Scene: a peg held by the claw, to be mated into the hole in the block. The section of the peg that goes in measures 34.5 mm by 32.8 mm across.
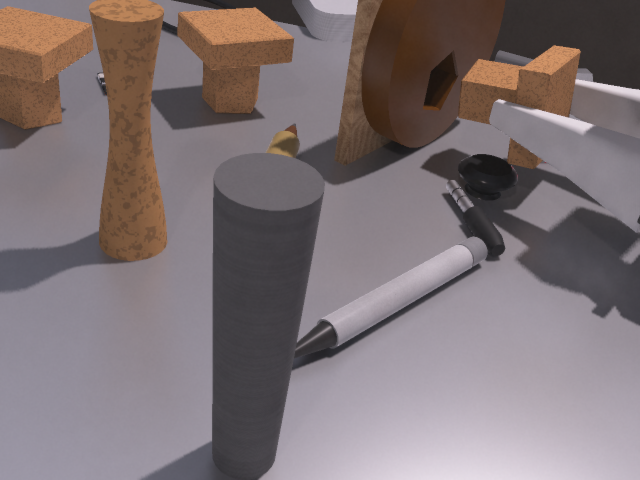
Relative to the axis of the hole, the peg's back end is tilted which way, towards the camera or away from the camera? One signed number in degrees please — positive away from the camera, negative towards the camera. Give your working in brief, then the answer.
If it were straight, the peg would be seen about 68° from end-on
It's seen about 69° from end-on
Its back end leans 69 - 68 = 1° away from the camera, so its leading end points towards the camera
So: 1
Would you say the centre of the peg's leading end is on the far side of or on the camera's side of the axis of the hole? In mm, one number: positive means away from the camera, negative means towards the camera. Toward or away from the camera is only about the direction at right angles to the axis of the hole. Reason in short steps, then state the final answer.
Leading end at [469, 91], hole at [441, 83]
Gap along the axis ≈ 16.5 mm
Pushed straight in, it lands at [444, 81]
Its miss has a component of 2.0 px away from the camera
Scale that way ≈ 0.73 px/mm
Offset = 2.0 / 0.73 = 2.7 mm
So: 2.7
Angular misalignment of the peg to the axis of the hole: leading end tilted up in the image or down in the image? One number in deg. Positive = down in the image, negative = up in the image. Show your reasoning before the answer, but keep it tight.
Leading end at [469, 91]
50 mm back along its center line: [557, 108]
If it were straight, that would be at [551, 124]
The difference has a component of 16.9 px up in the image
At about 1.97 px/mm, that's 16.9 / 1.97 = 8.6 mm
Its back end leans asin(8.6 / 50) = 10° that way, so its leading end points down in the image
So: 10
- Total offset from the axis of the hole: 3.2 mm
